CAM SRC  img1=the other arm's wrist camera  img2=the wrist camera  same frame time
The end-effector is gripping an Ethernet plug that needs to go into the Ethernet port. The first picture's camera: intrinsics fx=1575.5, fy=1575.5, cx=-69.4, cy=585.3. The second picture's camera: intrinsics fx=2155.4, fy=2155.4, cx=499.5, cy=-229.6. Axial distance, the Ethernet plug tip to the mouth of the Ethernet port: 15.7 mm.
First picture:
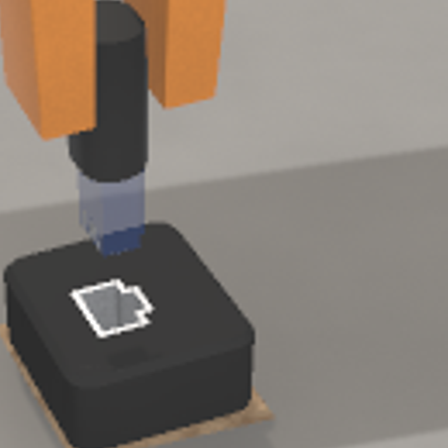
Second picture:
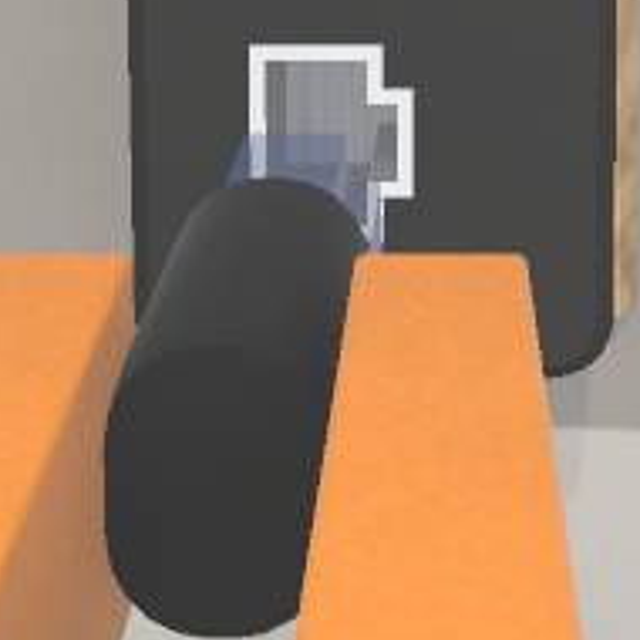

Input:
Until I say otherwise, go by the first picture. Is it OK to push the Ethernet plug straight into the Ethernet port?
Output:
Yes. It's lined up and straight, so push it straight in.
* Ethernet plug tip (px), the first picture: (109, 235)
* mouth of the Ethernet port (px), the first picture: (109, 307)
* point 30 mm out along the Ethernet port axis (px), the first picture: (106, 163)
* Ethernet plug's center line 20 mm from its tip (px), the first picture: (107, 133)
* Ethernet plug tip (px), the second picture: (297, 217)
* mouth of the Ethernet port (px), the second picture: (316, 143)
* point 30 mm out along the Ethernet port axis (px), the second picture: (273, 293)
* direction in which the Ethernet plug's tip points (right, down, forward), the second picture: [0.00, -0.12, 0.99]
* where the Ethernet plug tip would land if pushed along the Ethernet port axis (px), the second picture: (317, 146)
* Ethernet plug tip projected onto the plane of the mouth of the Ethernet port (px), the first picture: (110, 308)
